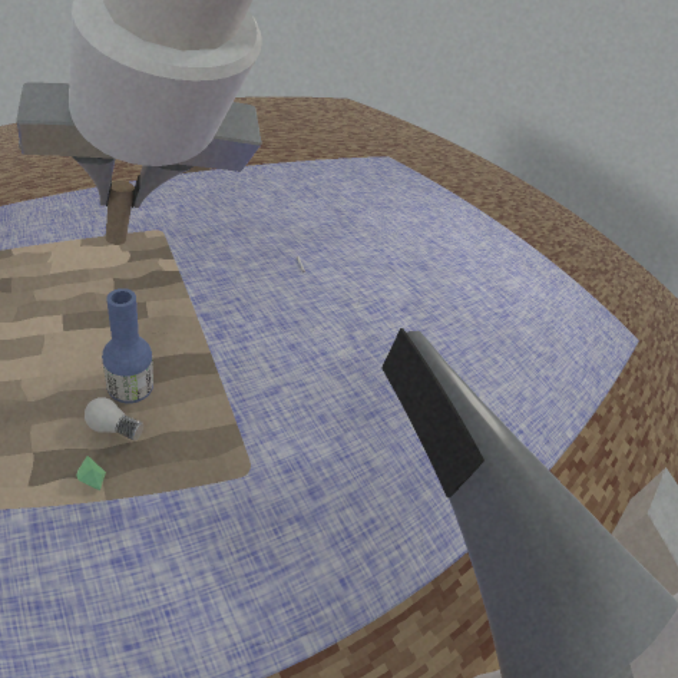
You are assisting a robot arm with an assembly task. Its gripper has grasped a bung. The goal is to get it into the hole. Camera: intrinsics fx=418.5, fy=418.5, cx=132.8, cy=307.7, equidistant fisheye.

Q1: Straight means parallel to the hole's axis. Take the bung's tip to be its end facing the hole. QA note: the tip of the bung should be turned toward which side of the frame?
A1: Right
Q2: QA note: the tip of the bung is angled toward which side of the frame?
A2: Left
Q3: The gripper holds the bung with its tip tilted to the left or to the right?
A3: The tip is tilted to the left.
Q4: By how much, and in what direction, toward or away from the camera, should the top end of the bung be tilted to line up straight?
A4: 5° away from the camera
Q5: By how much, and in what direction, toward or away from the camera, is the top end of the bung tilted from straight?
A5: 5° toward the camera
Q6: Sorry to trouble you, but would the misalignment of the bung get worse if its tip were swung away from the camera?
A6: Yes
